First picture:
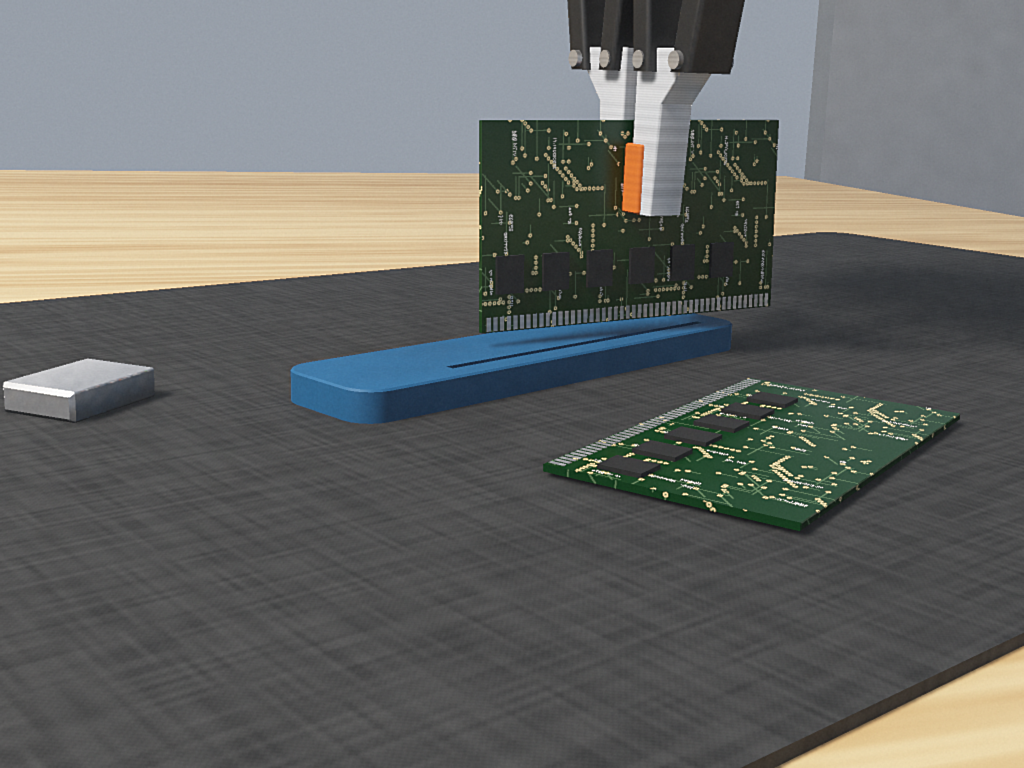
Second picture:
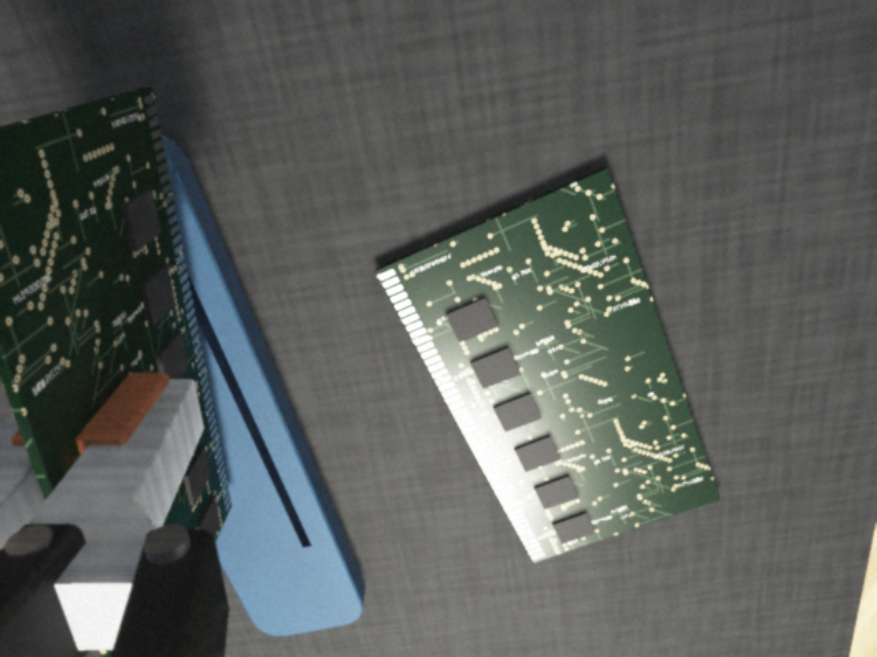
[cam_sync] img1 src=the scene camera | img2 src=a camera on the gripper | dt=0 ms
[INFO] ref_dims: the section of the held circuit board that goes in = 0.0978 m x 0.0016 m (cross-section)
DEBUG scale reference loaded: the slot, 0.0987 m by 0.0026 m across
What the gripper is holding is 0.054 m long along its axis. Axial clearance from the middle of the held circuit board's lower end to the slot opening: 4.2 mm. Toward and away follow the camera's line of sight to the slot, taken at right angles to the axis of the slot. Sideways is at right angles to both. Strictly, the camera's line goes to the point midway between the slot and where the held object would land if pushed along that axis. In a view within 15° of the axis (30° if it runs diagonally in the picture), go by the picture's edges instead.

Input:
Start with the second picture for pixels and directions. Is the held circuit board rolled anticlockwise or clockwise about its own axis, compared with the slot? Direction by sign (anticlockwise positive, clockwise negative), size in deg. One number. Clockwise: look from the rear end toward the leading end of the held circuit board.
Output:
-14
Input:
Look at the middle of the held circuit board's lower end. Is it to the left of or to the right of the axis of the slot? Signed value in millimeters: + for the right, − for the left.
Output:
-15.0
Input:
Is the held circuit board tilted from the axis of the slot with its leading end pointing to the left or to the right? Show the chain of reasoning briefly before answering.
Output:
Leading end at (195, 330)
10 mm back along its center line: (177, 353)
If it were straight, that would be at (178, 353)
The difference has a component of 1.4 px to the left
At about 5.28 px/mm, that's 1.4 / 5.28 = 0.3 mm
Its rear end leans asin(0.3 / 10) = 2° that way, so its leading end points to the right
Answer: right
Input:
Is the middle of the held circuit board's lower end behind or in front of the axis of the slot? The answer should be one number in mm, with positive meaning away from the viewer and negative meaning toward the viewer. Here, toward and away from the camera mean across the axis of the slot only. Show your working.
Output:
The second picture: leading end at (195, 330), slot at (237, 395)
The first picture: leading end at (634, 318), slot at (587, 342)
Let g be the gap along the axis, d the offset away from the second picture's camera, and s the offset to the right in the second picture
s ≈ -15.0 mm
In the second picture it looks -8.9 mm out along the axis: 0.59 g + 0.8 d + 0.07 s = -8.9
In the first picture it looks 7.2 mm out along the axis: 0.98 g - 0.2 s = 7.2
Solving: g = 4.3 mm, d = -13.0 mm
Answer: -13.0
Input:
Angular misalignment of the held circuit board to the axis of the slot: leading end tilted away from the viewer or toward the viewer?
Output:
toward
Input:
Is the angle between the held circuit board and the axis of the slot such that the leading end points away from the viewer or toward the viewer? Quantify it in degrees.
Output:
toward, 2°
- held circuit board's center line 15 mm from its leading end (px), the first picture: (635, 264)
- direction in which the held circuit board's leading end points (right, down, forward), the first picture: [-0.01, 0.98, 0.21]
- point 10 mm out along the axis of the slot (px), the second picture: (225, 420)
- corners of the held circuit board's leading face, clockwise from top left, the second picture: (146, 102), (155, 102), (230, 497), (224, 497)
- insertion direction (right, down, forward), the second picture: [-0.01, -0.45, 0.89]
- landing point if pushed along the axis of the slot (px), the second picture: (201, 321)
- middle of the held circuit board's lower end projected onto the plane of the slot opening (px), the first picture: (633, 333)
